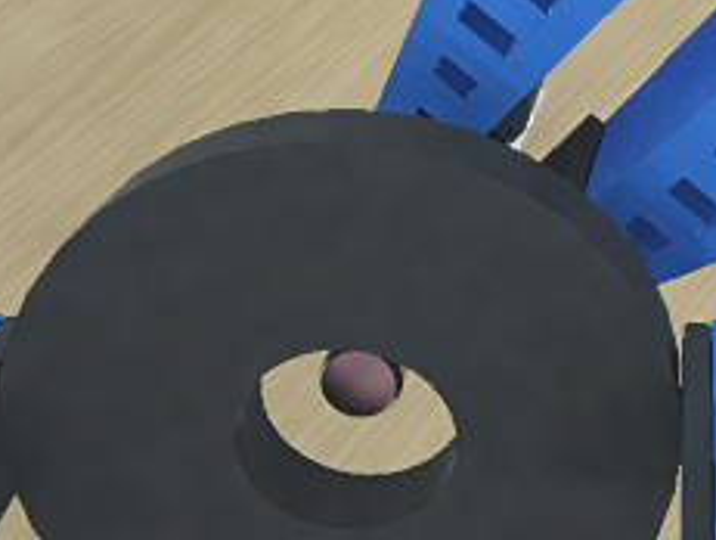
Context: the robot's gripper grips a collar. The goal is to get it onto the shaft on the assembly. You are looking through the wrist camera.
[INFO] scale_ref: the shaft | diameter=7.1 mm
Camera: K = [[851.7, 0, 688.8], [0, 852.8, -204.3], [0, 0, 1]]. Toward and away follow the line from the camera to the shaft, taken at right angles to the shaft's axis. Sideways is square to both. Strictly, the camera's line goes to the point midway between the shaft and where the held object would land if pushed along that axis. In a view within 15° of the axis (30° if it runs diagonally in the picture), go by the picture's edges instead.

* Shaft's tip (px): (358, 384)
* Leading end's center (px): (365, 390)
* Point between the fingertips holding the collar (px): (369, 354)
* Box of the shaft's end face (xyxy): [321, 351, 395, 417]
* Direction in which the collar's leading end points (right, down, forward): [-0.03, -0.21, 0.98]
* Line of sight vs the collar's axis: 49 degrees
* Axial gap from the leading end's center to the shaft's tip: 2.1 mm
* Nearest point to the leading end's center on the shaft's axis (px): (348, 406)
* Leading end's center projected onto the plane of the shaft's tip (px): (375, 369)

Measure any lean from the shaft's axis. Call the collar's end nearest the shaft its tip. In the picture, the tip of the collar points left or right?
left

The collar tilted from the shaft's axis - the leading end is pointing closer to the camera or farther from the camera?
Closer

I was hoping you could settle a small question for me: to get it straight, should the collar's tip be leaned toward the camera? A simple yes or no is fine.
No

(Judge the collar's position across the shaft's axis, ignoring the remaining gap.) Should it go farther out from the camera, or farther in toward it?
Farther out from the camera, 1.9 mm.

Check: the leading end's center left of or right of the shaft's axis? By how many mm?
Right, 0.8 mm

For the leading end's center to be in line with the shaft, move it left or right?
Left
